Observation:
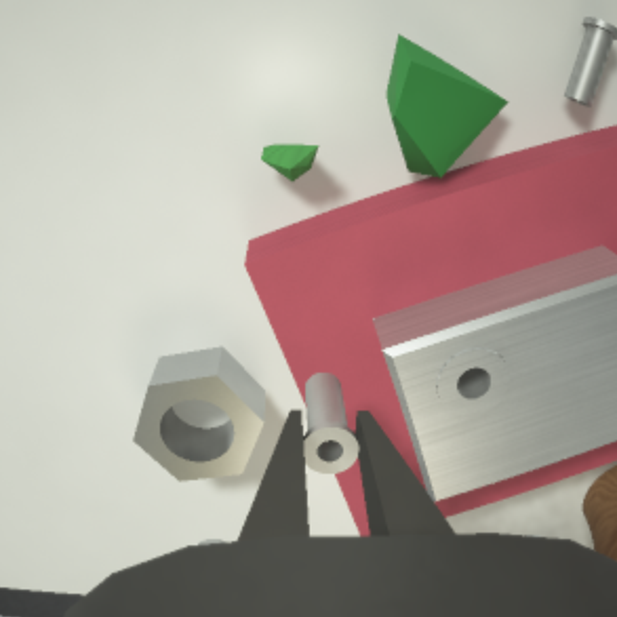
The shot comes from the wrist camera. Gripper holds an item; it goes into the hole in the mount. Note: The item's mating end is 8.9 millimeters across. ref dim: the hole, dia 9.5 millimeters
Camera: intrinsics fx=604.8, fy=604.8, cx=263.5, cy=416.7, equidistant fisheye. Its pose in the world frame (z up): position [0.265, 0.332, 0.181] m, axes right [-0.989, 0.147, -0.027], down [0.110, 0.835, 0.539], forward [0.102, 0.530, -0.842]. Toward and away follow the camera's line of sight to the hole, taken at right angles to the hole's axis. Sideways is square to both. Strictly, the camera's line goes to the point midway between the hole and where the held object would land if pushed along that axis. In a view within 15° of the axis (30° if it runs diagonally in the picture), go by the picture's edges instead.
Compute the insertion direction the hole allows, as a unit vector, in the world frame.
[0.00, 0.00, -1.00]
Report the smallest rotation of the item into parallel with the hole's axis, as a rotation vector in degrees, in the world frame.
[0, 0, 0]
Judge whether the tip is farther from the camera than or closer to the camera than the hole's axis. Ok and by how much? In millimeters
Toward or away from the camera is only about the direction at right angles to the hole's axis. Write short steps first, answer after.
Tip at (323, 388), hole at (474, 383)
Gap along the axis ≈ 6.1 mm
Pushed straight in, it lands at (321, 376)
Its miss has a component of 56.5 px closer to the camera
Scale that way ≈ 3.36 px/mm
Offset = 56.5 / 3.36 = 16.8 mm
So: 16.8 mm closer
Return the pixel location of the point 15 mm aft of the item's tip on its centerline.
(327, 421)
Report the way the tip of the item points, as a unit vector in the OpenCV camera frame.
[0.03, -0.54, 0.84]
